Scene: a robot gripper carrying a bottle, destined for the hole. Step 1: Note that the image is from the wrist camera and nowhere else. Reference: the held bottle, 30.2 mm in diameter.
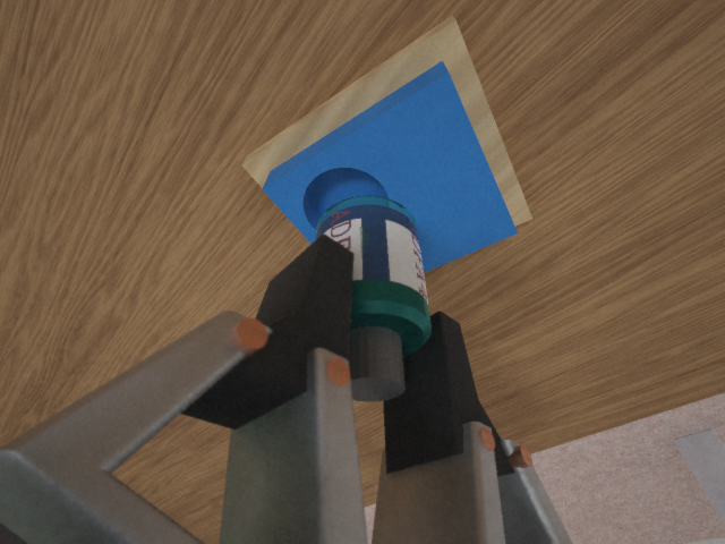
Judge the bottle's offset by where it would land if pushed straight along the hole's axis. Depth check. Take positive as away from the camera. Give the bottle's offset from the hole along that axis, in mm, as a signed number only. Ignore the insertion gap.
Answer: -9
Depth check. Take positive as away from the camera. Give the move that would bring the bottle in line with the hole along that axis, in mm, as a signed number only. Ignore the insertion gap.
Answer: +9
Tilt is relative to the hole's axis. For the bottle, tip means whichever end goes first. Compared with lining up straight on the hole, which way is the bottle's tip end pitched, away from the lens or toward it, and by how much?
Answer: Toward the lens, 10°
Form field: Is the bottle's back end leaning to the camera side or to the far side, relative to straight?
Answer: The back end leans 10° to the far side.
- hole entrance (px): [346, 207]
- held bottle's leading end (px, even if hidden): [366, 229]
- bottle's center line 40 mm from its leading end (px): [370, 350]
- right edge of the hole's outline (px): [389, 211]
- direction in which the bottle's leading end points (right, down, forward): [-0.01, -0.79, 0.61]
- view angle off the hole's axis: 32°
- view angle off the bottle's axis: 46°
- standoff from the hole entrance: 26 mm
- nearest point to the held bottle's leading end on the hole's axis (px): [341, 251]
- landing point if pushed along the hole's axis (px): [367, 187]
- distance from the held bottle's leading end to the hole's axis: 12 mm
